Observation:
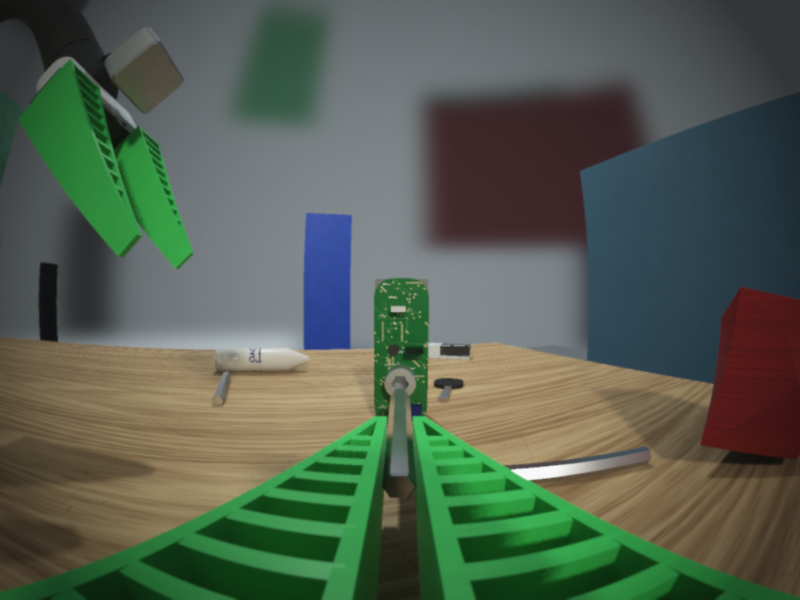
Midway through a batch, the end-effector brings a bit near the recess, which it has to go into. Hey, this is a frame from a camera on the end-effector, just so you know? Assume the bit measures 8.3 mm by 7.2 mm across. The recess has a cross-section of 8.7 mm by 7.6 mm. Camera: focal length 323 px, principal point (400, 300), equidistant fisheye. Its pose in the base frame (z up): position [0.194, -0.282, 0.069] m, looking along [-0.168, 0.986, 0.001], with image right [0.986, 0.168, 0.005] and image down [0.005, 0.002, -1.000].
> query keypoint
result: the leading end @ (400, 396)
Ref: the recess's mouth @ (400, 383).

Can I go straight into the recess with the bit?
Yes. It's lined up and straight, so push it straight in.
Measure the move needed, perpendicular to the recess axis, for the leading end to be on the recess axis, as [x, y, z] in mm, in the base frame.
[0.0, 0.0, -0.1]
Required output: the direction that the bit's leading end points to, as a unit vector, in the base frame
[-0.17, 0.99, 0.00]
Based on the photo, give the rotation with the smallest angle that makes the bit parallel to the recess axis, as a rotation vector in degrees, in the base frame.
[0, 0, 0]
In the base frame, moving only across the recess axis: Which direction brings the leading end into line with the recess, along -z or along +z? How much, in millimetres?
-z, 0.1 mm
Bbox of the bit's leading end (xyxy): [392, 389, 407, 403]
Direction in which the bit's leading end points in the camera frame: [0.00, 0.00, 1.00]
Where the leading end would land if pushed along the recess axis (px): (400, 383)
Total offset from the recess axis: 0.1 mm
